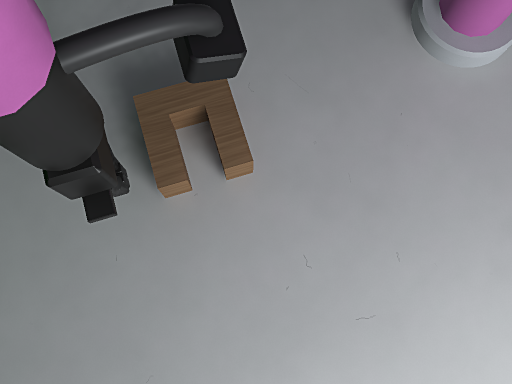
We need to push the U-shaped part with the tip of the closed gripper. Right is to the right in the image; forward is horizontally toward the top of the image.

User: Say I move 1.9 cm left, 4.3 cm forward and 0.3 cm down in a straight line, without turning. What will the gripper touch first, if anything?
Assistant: Nothing
